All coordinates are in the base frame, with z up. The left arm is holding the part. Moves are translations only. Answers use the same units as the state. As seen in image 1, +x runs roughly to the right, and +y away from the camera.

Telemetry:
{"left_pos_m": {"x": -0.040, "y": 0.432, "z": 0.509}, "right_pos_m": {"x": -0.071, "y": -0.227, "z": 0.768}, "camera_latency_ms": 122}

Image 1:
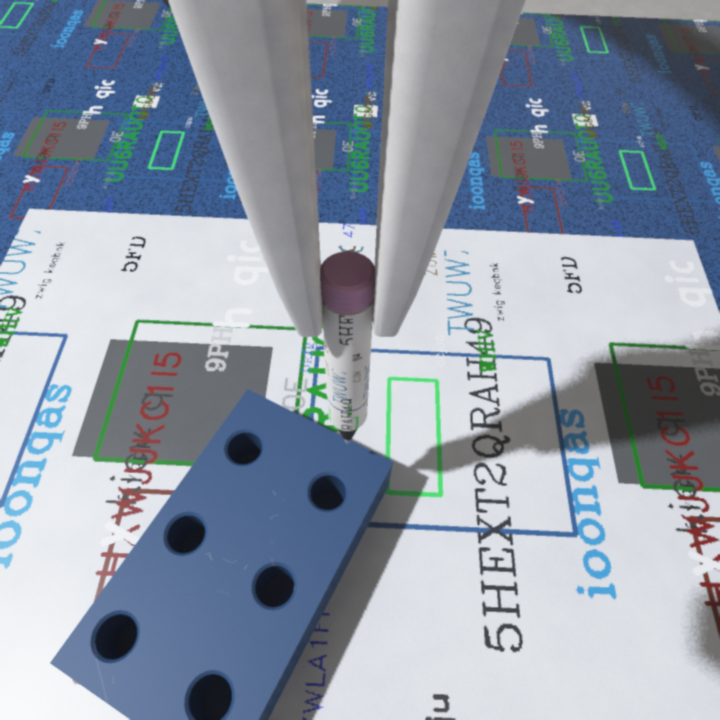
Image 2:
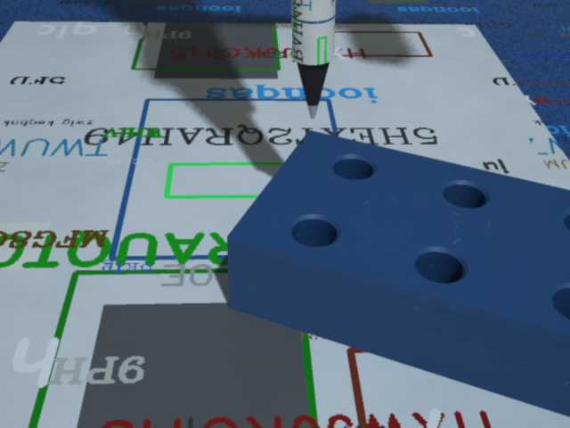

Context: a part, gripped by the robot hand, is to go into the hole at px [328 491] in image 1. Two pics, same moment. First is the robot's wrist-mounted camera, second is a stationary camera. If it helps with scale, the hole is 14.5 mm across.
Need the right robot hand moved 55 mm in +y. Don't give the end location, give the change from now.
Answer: {"x": 0.000, "y": 0.055, "z": 0.000}
